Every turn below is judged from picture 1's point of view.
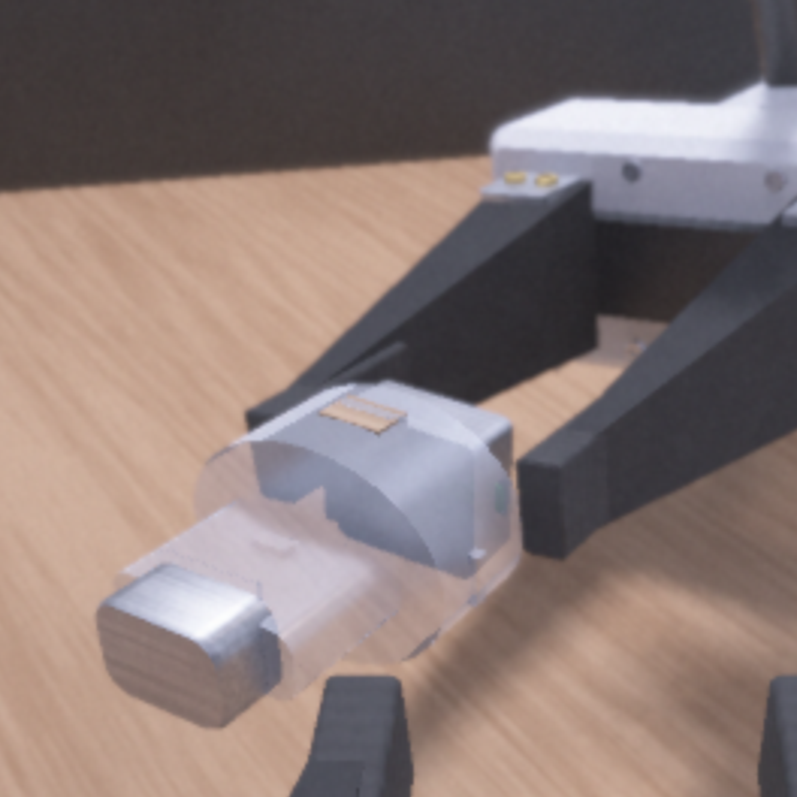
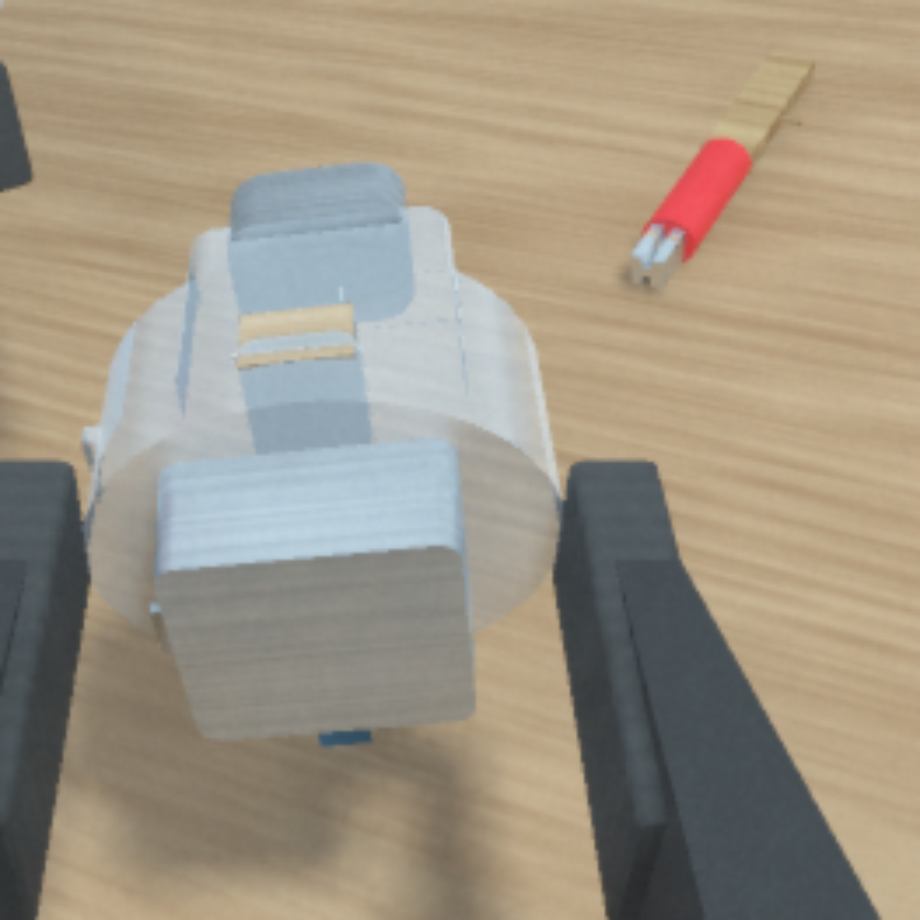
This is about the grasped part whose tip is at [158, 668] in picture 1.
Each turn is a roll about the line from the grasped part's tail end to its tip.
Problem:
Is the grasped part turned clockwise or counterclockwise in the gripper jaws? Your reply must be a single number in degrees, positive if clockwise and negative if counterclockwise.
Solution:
8
